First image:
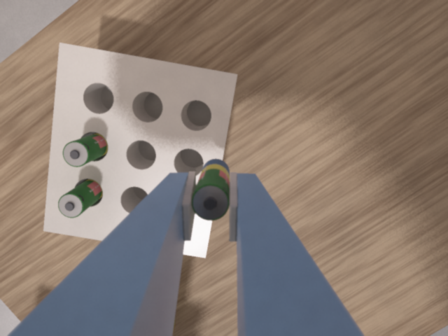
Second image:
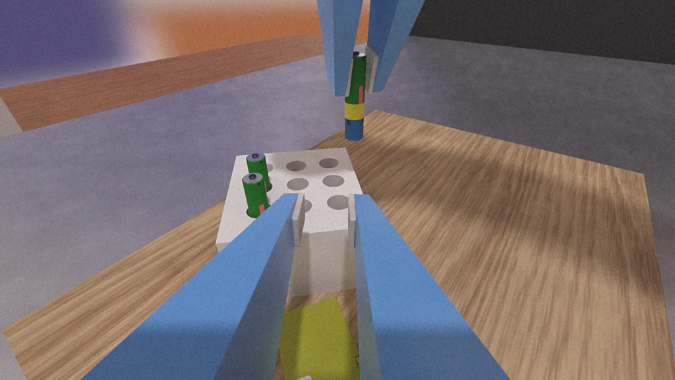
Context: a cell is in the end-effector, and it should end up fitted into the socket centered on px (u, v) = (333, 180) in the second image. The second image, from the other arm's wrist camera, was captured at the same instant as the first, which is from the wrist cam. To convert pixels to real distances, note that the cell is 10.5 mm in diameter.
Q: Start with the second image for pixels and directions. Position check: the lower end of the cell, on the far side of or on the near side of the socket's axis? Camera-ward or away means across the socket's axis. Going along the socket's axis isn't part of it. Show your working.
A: The second image: tip at (353, 137), socket at (333, 180)
The first image: tip at (215, 172), socket at (188, 163)
Let g be the gap along the axis, d the offset away from the second image's camera, and s the offset to the right in the second image
s ≈ 11.9 mm
In the second image it looks 24.4 mm out along the axis: 0.83 g + 0.55 d - 0.02 s = 24.4
In the first image it looks -2.1 mm out along the axis: 0.21 g - 0.96 d - 0.17 s = -2.1
Solving: g = 25.9 mm, d = 5.7 mm
Final answer: far side
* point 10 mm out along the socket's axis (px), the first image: (186, 167)
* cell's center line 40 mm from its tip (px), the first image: (211, 199)
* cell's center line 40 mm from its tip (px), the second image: (355, 63)
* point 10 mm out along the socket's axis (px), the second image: (333, 166)
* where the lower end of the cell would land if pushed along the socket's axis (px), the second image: (352, 175)
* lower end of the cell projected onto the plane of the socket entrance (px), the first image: (218, 160)
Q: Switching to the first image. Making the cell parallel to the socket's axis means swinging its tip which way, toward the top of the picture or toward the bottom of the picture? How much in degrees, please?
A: up, 1 deg
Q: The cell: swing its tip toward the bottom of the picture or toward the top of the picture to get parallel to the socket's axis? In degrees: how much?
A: up, 1 deg
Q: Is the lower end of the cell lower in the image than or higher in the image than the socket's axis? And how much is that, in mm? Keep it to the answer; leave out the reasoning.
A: higher, 1.5 mm
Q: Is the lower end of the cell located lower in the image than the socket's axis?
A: no
